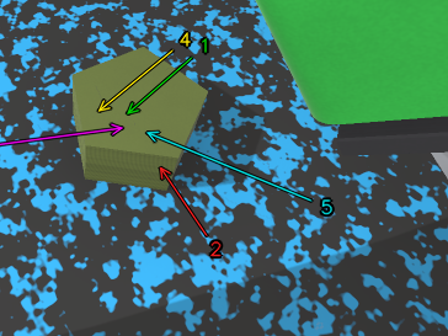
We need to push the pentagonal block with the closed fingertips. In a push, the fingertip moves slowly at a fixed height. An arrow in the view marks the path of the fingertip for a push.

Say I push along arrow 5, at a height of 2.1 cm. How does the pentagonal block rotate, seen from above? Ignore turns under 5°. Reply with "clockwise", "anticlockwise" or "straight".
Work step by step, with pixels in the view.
The push goes from (311, 200) to (147, 132).
In the view, it goes mostly left.
The center of mass is at (134, 120). Projected to the push's height, it's at (135, 109).
The push's line passes below the center of mass.
Pushing left, below the center of mass, turns it clockwise.
Answer: clockwise
